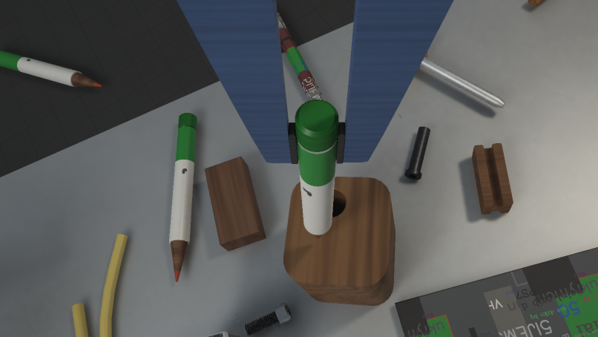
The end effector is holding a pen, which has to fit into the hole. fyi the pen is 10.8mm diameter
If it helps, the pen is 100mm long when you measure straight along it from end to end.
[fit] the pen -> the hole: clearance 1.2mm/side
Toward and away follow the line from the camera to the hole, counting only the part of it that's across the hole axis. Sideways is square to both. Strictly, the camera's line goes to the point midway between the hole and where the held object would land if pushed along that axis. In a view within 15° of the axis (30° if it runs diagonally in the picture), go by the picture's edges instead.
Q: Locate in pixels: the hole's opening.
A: (331, 202)
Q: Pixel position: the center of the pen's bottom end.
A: (317, 237)
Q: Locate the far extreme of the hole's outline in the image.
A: (324, 190)
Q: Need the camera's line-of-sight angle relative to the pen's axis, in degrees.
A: 17 degrees
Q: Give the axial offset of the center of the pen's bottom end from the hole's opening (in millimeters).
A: 5.0 mm
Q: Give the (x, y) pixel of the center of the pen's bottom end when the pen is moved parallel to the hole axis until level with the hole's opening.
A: (320, 241)
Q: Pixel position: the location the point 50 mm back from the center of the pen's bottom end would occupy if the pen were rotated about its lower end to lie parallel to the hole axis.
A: (291, 195)
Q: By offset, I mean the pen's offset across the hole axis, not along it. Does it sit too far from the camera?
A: No.
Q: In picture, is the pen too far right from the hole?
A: No
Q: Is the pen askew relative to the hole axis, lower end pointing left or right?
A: left
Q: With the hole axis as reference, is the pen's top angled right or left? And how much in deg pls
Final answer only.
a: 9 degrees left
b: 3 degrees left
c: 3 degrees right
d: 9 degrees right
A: d
